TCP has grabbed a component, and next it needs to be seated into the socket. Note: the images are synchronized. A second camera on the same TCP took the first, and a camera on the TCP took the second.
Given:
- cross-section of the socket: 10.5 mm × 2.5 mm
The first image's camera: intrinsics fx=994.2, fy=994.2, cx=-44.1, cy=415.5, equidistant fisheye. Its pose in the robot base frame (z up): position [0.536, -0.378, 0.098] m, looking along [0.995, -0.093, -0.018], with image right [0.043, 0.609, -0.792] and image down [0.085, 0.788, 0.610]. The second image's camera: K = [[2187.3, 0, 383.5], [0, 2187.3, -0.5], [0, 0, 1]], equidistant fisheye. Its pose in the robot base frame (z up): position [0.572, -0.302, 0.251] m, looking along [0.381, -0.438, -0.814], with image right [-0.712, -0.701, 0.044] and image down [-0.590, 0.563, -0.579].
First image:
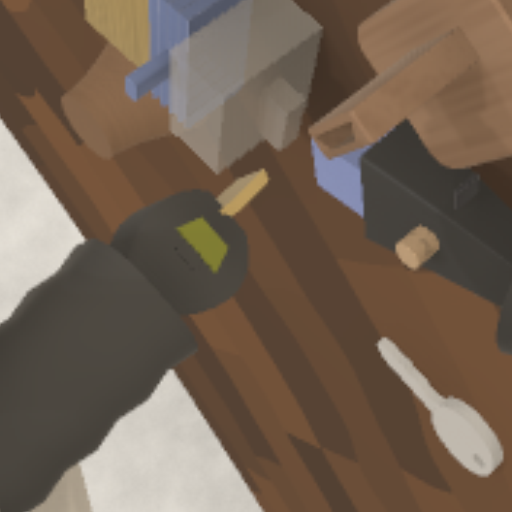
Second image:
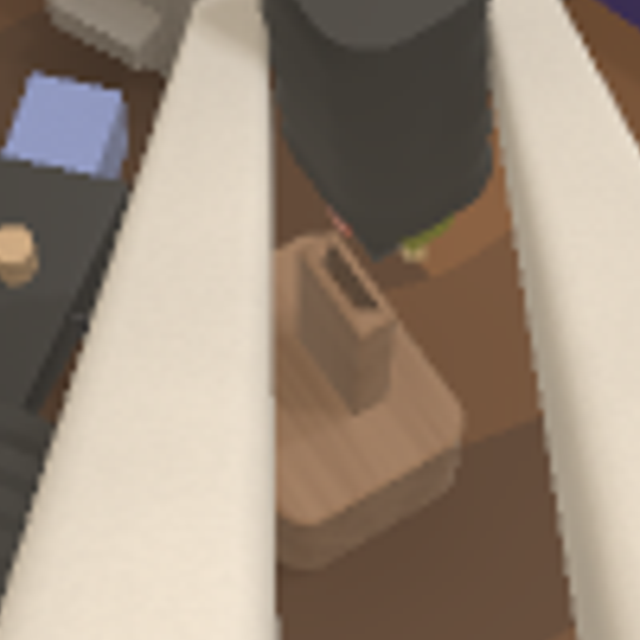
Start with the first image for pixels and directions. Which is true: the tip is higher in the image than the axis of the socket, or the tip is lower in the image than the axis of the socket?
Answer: Higher
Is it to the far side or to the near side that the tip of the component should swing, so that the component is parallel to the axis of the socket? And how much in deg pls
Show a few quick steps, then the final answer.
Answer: If it were straight, the component would be seen about 67° from end-on
It's seen about 68° from end-on
Its back end leans 68 - 67 = 1° to the far side, so its tip points to the near side
So: Far side, 1°
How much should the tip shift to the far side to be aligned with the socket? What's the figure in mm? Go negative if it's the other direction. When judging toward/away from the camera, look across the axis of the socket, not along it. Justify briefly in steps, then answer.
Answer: The first image: tip at [254, 178], socket at [337, 137]
The second image: tip at [395, 234], socket at [347, 281]
Let g be the gap along the axis, d the offset away from the first image's camera, and s the offset downward in the first image
s ≈ -2.1 mm
In the first image it looks 10.7 mm out along the axis: 0.88 g + 0.47 d = 10.7
In the second image it looks 4.7 mm across the axis (right is positive): -0.68 d - 0.73 s = 4.7
Solving: g = 14.6 mm, d = -4.7 mm
So: 4.7
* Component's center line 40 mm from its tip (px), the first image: [7, 419]
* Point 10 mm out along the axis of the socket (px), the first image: [281, 181]
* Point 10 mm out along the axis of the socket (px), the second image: [350, 237]
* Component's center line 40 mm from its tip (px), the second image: [377, 38]
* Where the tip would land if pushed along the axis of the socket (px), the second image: [389, 299]
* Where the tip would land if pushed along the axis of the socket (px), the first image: [340, 112]
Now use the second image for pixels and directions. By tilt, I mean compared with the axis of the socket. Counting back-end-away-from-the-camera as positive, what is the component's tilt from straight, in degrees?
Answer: -4 degrees
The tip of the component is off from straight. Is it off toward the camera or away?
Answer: away
